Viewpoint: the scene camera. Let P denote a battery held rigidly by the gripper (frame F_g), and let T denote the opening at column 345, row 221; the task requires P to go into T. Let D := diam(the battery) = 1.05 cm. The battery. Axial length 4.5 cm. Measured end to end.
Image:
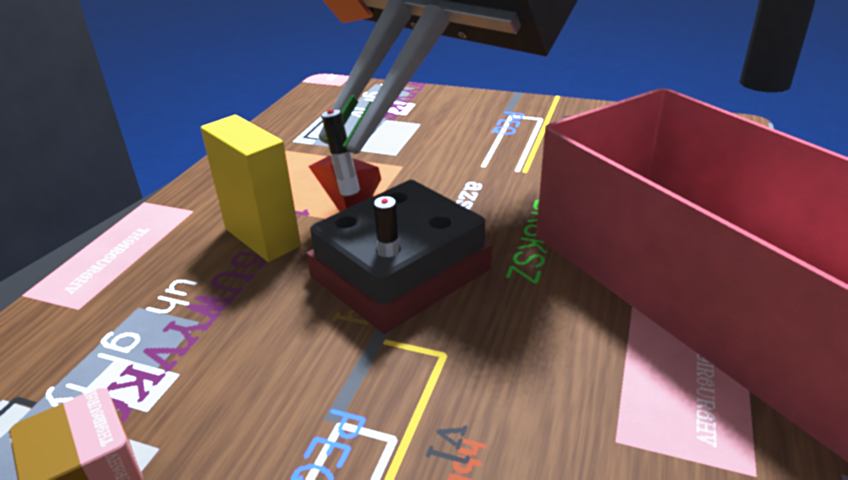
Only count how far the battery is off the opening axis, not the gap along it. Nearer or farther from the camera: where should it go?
nearer
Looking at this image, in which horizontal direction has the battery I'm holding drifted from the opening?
To the right.
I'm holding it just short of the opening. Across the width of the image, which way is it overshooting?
To the right.
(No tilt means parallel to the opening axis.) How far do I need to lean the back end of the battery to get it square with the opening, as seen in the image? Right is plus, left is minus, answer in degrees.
7°
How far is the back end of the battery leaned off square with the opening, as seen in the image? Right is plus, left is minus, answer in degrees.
-7°
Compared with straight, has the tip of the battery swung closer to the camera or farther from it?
closer
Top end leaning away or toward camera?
away
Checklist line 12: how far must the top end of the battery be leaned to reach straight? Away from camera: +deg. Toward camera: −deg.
-6°
